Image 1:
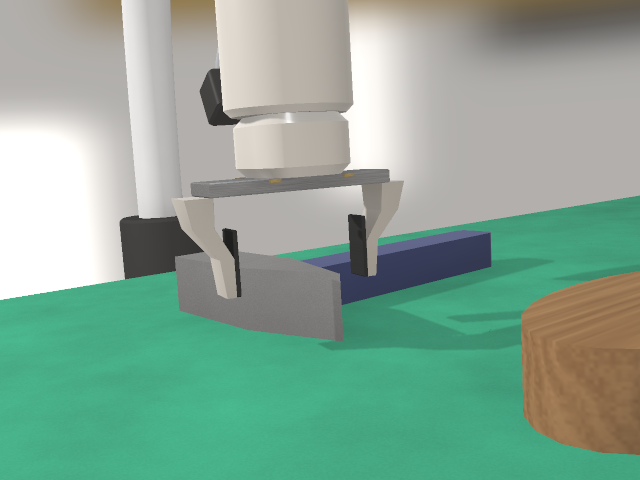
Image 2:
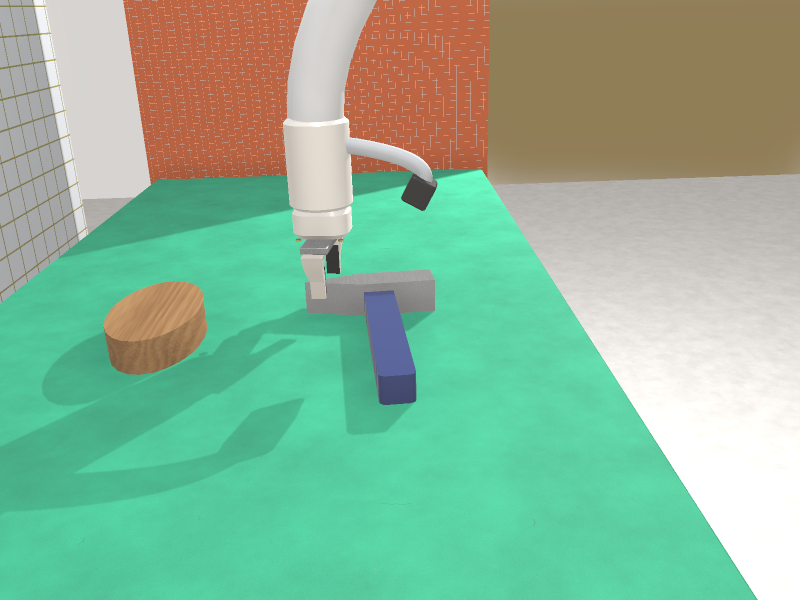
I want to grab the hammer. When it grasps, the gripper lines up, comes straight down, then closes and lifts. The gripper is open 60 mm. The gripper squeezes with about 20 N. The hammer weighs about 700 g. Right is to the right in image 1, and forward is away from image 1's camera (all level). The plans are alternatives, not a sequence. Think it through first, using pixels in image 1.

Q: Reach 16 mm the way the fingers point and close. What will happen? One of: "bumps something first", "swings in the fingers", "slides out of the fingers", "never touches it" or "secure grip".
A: Open fingertips: [239, 331] and [359, 308]
Their height above the table: 8 mm
Way in: clear.
The fingers overlap it by 22 mm from their tips.
Width at the pads: 14 mm
Once gripped, the pads press on it about 15° from head-on.
Weight: about 700 g
Center of mass: [263, 286], 52 mm horizontally from the middle of where it's gripped
That's more twist than the pads can resist.
Answer: swings in the fingers

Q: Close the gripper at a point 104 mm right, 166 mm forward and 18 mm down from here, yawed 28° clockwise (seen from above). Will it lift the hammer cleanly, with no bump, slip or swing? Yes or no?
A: Open fingertips: [416, 255] and [503, 250]
Their height above the table: 7 mm
Way in: clear.
The fingers overlap it by 16 mm from their tips.
They meet a corner or a slope.
That's too steep for friction to hold.
Answer: No
